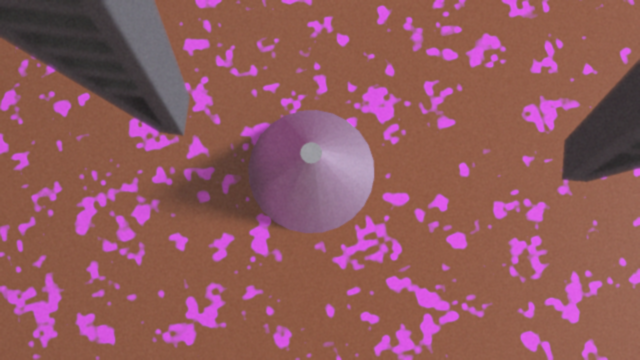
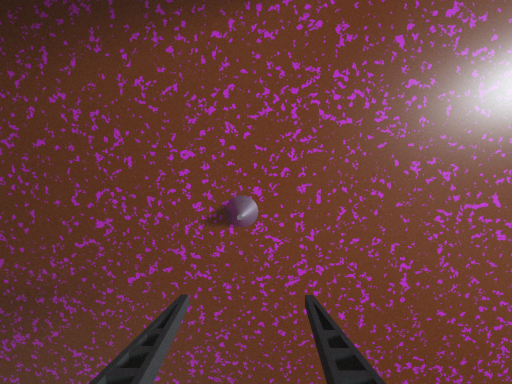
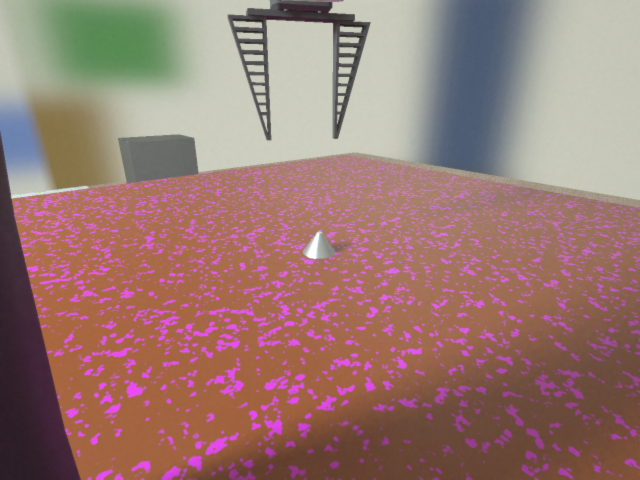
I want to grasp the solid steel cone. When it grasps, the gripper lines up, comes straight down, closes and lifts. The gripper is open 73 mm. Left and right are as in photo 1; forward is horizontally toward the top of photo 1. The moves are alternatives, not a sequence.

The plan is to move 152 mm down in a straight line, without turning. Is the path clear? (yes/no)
no

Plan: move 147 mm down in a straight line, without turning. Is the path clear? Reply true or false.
false

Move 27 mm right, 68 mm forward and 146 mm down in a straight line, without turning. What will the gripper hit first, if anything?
The table
